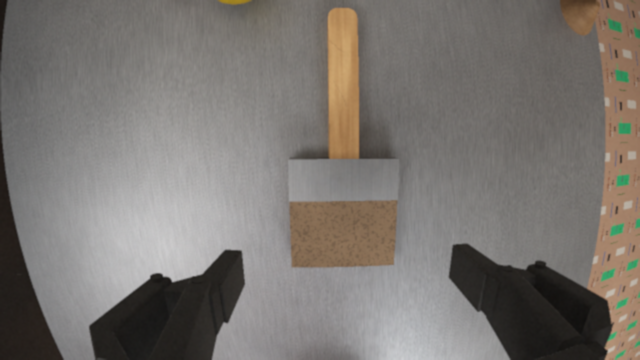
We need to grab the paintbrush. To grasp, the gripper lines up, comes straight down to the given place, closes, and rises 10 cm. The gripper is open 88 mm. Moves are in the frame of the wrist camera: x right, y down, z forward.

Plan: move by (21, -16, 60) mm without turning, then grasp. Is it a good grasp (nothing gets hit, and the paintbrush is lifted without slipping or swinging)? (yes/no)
no

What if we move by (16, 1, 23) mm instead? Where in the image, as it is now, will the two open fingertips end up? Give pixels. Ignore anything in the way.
(286, 257) and (460, 250)

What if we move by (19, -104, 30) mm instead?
(295, 48) and (455, 55)

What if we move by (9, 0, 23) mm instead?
(273, 255) and (449, 249)
